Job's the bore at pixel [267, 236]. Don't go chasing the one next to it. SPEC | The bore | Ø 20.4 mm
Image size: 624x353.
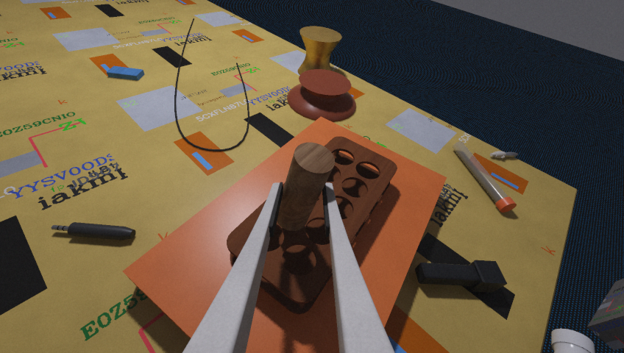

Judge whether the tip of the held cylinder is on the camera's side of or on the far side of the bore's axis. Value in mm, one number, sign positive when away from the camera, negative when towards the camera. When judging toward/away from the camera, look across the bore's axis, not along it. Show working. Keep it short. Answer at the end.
Tip at (291, 216), bore at (267, 236)
Gap along the axis ≈ 10.5 mm
Pushed straight in, it lands at (290, 225)
Its miss has a component of 11.1 px away from the camera
Scale that way ≈ 1.38 px/mm
Offset = 11.1 / 1.38 = 8.0 mm
Answer: 8.0

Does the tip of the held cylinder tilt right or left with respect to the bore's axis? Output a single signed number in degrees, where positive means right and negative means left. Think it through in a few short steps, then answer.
Tip at (291, 216)
50 mm back along its center line: (312, 162)
If it were straight, that would be at (298, 156)
The difference has a component of 14.2 px right
At about 2.09 px/mm, that's 14.2 / 2.09 = 6.8 mm
Its top leans asin(6.8 / 50) = 8° that way, so its tip points left
Answer: -8

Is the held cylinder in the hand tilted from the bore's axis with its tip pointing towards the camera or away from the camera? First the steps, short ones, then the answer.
If it were straight, the held cylinder would be seen about 35° from end-on
It's seen about 33° from end-on
Its top leans 35 - 33 = 2° towards the camera, so its tip points away from the camera
Answer: away

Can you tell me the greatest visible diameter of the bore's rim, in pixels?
34

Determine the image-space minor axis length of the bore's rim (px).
29

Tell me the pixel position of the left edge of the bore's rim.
(250, 235)

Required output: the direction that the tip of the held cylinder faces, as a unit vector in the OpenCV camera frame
[-0.26, 0.63, 0.73]

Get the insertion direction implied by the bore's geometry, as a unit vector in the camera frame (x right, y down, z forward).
[-0.12, 0.68, 0.72]

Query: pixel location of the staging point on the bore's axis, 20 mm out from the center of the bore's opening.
(267, 217)
